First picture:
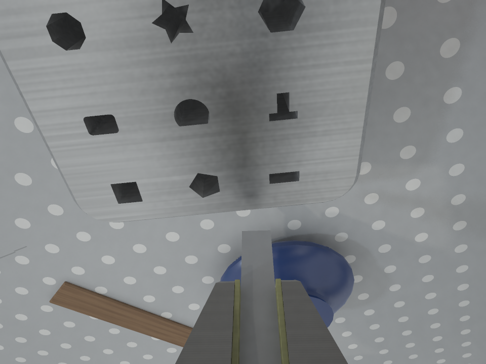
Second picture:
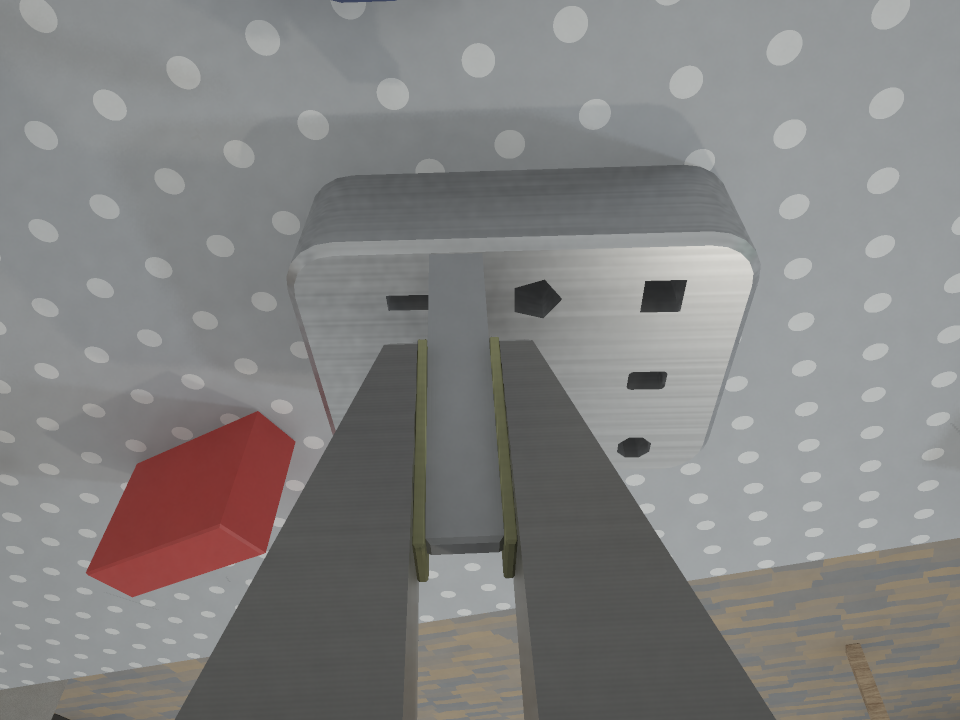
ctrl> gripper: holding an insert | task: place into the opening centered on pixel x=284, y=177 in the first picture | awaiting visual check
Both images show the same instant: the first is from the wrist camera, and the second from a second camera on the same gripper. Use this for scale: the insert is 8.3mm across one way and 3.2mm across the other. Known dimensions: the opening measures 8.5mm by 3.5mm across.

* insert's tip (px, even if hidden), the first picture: [256, 233]
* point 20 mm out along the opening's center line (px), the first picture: [296, 227]
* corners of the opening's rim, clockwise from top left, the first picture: [269, 174], [299, 171], [299, 181], [269, 183]
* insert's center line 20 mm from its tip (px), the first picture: [258, 290]
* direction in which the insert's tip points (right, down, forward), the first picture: [0.01, -0.57, 0.82]
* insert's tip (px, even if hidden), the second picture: [455, 259]
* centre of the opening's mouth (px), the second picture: [410, 302]
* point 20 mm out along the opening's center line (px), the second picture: [399, 383]
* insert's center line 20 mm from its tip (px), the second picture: [458, 350]
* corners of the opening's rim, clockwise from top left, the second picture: [385, 295], [433, 294], [435, 309], [388, 310]
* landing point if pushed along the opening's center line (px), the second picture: [457, 234]
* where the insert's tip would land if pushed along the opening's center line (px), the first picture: [254, 217]

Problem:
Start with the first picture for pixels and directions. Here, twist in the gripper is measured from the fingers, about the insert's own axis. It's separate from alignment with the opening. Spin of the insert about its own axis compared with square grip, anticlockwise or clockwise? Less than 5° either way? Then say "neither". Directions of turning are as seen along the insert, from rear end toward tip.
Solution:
neither

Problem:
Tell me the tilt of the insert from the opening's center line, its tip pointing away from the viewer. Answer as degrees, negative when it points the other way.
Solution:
2

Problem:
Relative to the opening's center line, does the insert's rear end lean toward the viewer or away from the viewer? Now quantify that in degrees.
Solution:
2° toward

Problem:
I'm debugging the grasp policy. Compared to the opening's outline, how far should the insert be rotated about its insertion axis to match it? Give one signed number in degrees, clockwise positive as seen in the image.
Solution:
-2°

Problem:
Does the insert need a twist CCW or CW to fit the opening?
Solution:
It needs a 2° twist CCW.

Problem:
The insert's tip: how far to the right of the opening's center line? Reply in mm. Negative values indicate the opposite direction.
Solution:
-11

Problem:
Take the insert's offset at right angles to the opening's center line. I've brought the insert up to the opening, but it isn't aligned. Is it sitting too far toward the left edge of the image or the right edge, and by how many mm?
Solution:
The left edge, 11 mm

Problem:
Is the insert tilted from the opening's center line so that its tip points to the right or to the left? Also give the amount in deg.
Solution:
3° right

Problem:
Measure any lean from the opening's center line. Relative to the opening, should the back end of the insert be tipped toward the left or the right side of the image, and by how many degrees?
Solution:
Toward the right side, 3 degrees

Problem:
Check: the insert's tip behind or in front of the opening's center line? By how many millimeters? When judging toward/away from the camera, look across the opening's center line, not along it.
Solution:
13 mm behind

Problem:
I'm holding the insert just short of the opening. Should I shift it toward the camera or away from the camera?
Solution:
I should shift it toward the camera.

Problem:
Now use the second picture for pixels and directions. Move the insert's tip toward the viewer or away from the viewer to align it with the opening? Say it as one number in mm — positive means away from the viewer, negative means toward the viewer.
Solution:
16

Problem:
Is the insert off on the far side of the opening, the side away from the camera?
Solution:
No

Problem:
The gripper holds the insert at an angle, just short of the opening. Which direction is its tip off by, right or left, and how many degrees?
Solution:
Left, 4 degrees

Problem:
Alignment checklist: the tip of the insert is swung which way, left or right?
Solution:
left

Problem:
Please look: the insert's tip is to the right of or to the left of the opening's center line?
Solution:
right

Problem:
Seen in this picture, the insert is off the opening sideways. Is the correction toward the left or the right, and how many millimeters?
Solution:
Toward the left, 7 mm
